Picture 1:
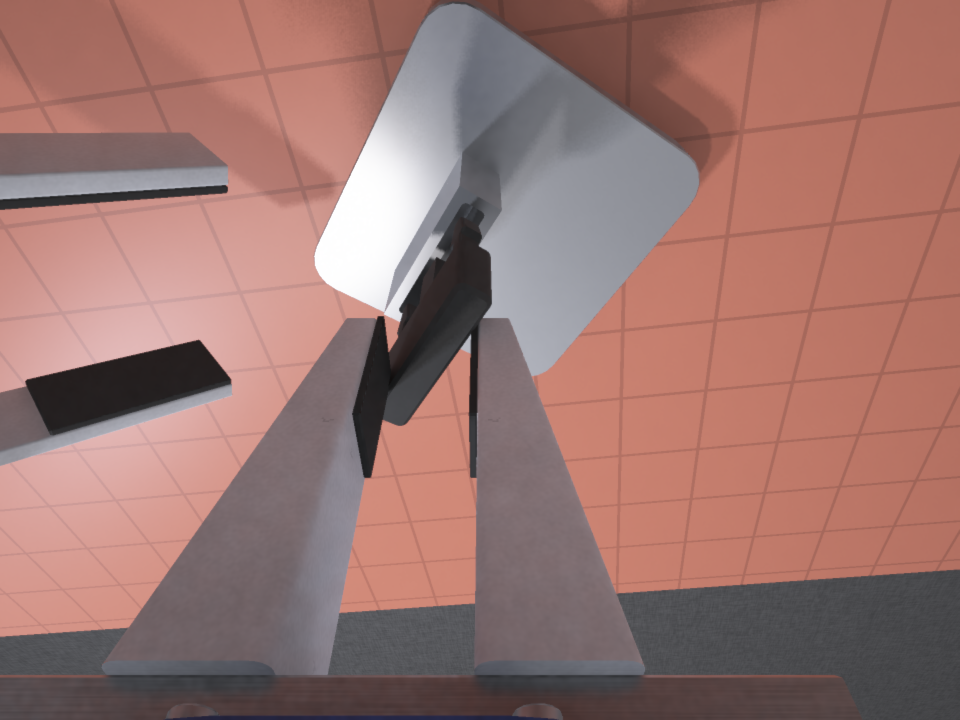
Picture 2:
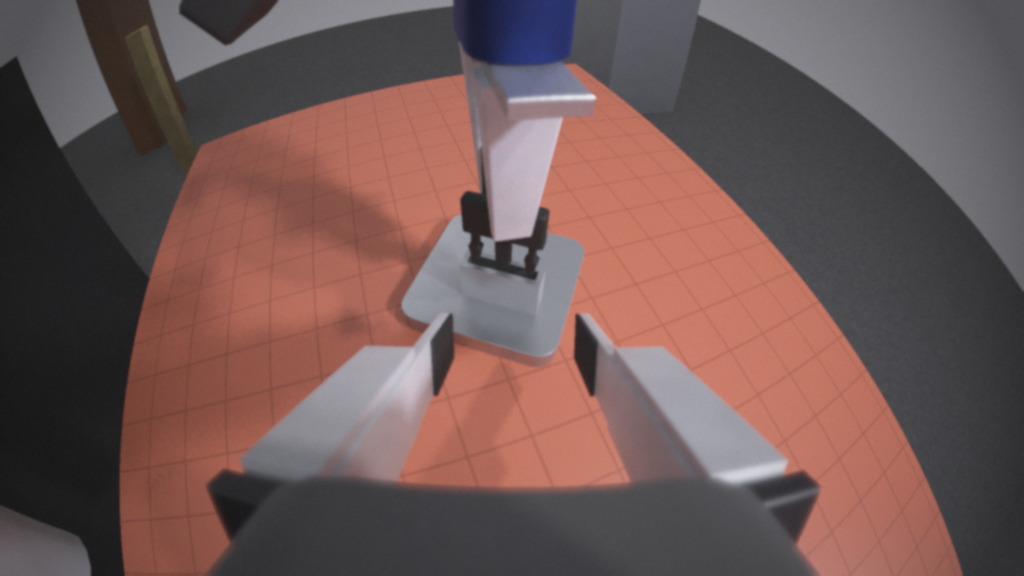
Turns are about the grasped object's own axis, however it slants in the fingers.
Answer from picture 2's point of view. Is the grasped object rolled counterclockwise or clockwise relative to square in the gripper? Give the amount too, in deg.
Clockwise, 31°
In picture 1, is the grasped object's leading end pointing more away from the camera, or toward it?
Away
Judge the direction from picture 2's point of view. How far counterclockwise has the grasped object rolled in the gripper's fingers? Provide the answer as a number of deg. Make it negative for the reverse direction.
-31
